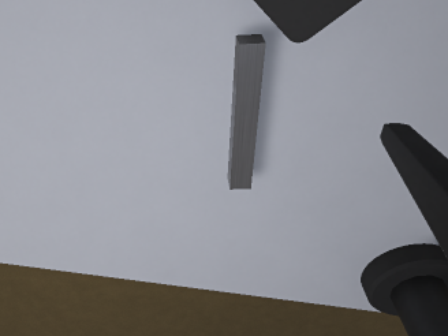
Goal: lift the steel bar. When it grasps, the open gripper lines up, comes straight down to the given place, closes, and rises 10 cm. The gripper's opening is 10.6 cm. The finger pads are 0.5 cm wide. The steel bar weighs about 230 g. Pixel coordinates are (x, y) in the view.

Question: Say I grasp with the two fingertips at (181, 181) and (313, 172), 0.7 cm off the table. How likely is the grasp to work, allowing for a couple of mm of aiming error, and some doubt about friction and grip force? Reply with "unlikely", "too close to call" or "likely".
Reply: likely
